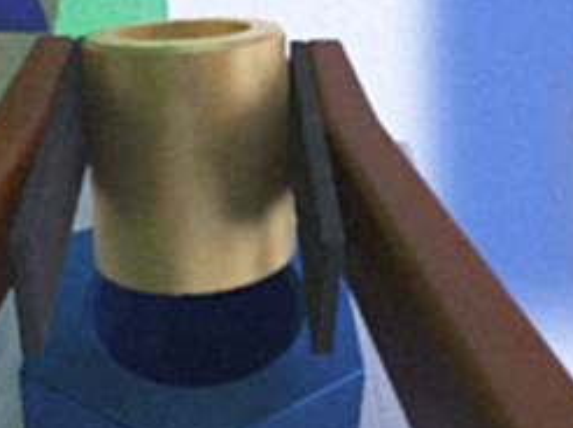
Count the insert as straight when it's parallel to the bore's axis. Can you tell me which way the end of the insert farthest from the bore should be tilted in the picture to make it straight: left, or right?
Right
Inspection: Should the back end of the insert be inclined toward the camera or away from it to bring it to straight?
The back end should be inclined 16° toward the camera.
